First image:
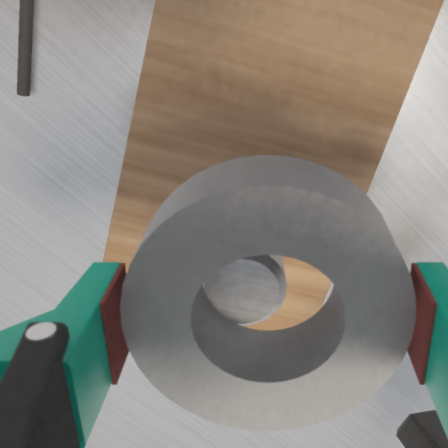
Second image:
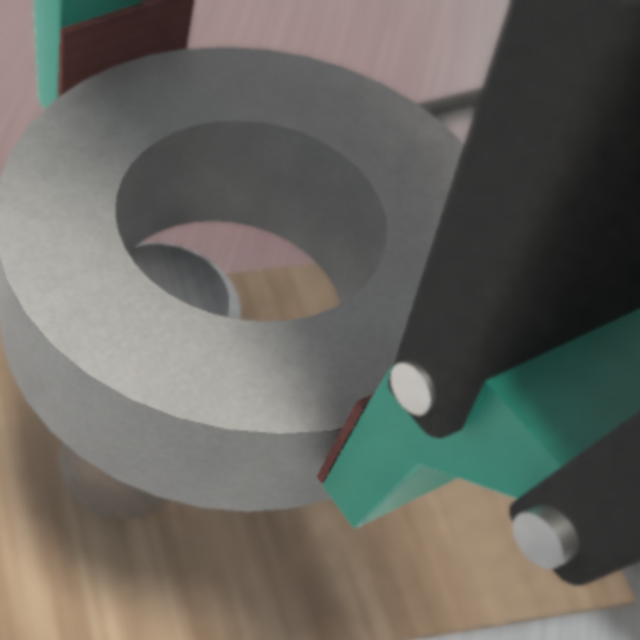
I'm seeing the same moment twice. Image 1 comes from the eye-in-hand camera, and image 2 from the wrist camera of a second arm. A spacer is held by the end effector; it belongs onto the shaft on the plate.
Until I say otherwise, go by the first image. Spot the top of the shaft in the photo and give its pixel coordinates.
(241, 292)
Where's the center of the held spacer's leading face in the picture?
(268, 275)
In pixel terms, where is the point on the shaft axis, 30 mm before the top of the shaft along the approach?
(241, 377)
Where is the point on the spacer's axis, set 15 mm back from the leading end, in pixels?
(268, 313)
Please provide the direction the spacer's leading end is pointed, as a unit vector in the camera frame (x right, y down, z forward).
[0.00, -0.41, 0.91]
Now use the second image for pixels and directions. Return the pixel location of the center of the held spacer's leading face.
(223, 310)
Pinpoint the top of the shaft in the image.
(162, 296)
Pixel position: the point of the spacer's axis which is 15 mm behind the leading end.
(244, 233)
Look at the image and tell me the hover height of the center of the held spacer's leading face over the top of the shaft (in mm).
1.7 mm
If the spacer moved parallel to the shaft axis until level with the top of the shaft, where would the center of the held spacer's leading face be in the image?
(221, 317)
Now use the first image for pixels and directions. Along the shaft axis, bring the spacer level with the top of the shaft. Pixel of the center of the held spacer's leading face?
(267, 272)
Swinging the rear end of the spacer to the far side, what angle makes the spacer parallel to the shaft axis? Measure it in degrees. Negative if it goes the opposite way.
-0.6
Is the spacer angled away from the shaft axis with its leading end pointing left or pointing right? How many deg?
Right, 2.8°
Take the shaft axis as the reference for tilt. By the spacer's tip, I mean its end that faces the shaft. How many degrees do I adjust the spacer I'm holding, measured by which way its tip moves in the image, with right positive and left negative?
-2.8°
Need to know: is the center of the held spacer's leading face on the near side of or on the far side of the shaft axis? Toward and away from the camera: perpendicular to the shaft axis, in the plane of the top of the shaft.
Near side
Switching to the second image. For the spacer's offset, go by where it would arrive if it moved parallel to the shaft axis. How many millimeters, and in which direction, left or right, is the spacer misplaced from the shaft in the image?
8.5 mm, right
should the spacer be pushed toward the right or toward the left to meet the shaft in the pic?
toward the left
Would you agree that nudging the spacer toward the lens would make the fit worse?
Yes
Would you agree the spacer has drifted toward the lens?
Yes
